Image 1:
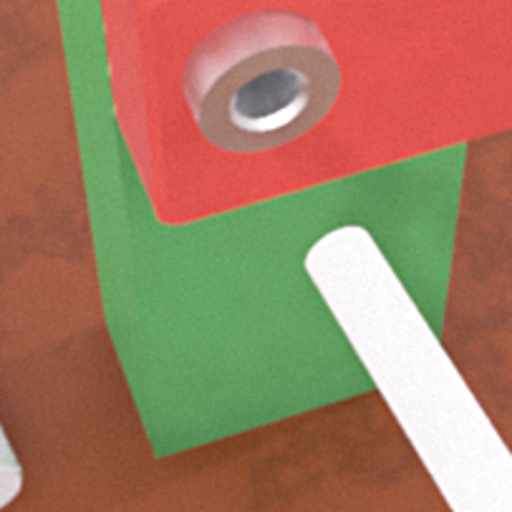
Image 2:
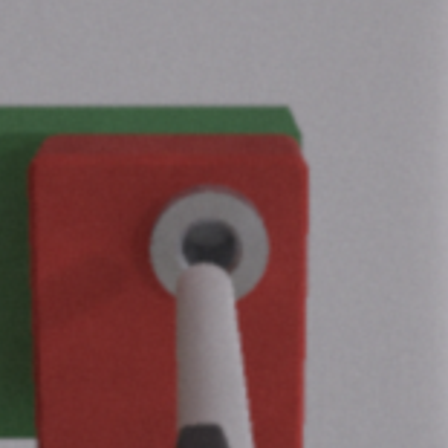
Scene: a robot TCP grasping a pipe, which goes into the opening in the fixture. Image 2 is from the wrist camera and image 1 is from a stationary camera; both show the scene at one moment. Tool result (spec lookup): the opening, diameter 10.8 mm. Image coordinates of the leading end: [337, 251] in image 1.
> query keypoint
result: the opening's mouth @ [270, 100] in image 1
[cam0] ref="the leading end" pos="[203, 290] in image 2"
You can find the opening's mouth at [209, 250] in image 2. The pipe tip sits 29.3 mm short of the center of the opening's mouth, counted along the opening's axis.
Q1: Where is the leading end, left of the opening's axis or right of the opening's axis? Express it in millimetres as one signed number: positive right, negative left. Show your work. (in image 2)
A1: Leading end at [203, 290], opening at [209, 250]
Gap along the axis ≈ 29.3 mm
Pushed straight in, it lands at [202, 248]
Its miss has a component of 7.3 px left
Scale that way ≈ 5.07 px/mm
Offset = 7.3 / 5.07 = 1.4 mm
Answer: -1.4
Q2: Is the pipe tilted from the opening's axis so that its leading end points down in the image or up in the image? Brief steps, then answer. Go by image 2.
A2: Leading end at [203, 290]
30 mm back along its center line: [209, 362]
If it were straight, that would be at [206, 345]
The difference has a component of 17.0 px down in the image
At about 6.16 px/mm, that's 17.0 / 6.16 = 2.8 mm
Its tail end leans asin(2.8 / 30) = 5° that way, so its leading end points up in the image
Answer: Up
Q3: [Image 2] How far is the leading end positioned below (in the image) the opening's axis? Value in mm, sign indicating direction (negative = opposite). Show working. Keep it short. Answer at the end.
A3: Leading end at [203, 290], opening at [209, 250]
Gap along the axis ≈ 29.3 mm
Pushed straight in, it lands at [202, 248]
Its miss has a component of 2.1 px up in the image
Scale that way ≈ 4.91 px/mm
Offset = 2.1 / 4.91 = 0.4 mm
Answer: -0.4
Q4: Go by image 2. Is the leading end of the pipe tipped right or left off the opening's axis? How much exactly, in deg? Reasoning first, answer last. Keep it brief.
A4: Leading end at [203, 290]
30 mm back along its center line: [209, 362]
If it were straight, that would be at [206, 345]
The difference has a component of 3.3 px right
At about 6.5 px/mm, that's 3.3 / 6.5 = 0.5 mm
Its tail end leans asin(0.5 / 30) = 1° that way, so its leading end points left
Answer: Left, 1°
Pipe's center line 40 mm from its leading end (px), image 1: [475, 473]
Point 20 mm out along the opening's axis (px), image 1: [317, 197]
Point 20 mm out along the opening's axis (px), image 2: [211, 277]
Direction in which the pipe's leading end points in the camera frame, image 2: [-0.01, -0.34, 0.94]
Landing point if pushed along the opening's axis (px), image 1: [267, 107]
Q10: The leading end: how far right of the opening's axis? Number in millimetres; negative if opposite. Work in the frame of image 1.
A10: -0.8
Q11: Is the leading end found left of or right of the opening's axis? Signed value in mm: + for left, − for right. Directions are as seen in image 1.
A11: 0.8
